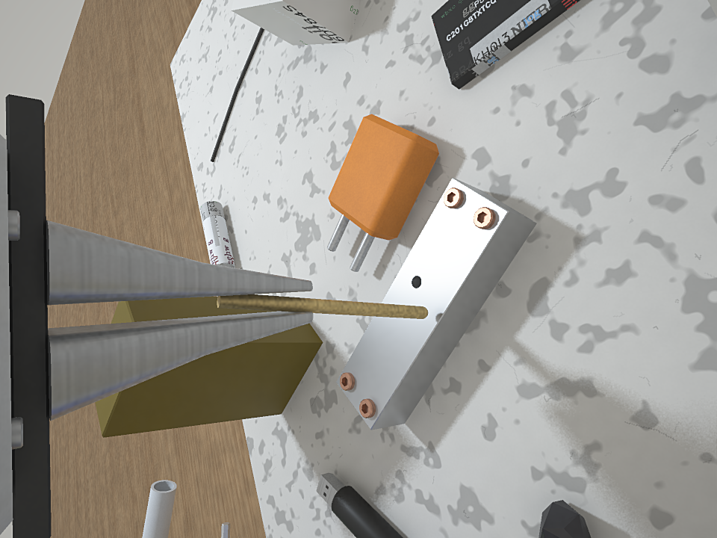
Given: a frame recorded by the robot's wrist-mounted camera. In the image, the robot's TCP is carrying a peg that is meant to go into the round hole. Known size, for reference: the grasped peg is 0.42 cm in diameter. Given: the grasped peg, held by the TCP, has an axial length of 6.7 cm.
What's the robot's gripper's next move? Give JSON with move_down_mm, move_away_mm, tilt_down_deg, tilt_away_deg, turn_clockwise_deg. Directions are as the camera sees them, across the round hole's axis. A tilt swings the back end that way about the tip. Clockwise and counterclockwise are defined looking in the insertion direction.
{"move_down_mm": -10.0, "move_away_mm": 8.5, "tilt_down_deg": -1, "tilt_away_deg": -17, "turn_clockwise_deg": 0}
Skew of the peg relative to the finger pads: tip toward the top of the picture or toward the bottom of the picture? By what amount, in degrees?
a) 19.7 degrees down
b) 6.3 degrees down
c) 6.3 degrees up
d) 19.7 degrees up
b
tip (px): [426, 313]
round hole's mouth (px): [416, 281]
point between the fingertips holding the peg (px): [305, 300]
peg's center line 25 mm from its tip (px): [359, 308]
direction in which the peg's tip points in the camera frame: [0.89, 0.10, 0.45]
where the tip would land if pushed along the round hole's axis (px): [433, 313]
